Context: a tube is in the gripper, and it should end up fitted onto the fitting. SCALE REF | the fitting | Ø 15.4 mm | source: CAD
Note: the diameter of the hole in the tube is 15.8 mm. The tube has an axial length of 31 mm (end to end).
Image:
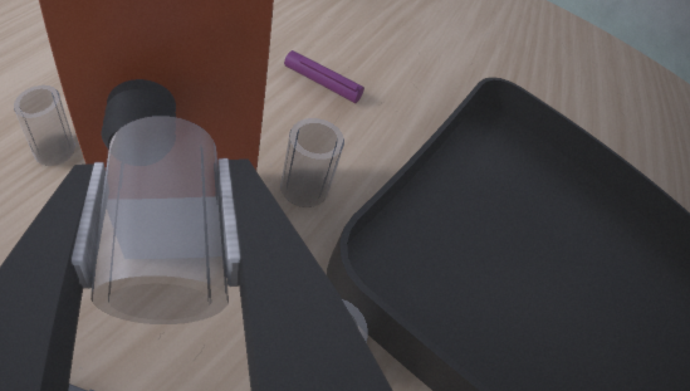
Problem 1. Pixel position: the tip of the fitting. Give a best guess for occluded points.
[137, 147]
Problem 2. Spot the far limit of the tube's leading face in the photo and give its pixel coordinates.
[159, 185]
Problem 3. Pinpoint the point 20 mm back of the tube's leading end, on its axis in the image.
[160, 243]
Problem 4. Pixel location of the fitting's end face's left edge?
[107, 144]
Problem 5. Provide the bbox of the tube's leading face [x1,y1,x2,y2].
[109, 115, 216, 185]
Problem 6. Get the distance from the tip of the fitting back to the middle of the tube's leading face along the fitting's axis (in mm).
2.0
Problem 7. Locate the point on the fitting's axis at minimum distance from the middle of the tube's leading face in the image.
[136, 154]
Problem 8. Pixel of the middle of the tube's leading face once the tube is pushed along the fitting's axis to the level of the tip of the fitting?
[163, 146]
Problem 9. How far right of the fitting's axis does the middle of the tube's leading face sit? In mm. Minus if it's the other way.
+5.1
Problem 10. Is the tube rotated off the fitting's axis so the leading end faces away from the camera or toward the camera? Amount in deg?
0°
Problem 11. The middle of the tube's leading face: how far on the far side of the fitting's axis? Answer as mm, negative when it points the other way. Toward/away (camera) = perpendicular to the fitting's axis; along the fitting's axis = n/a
-0.8
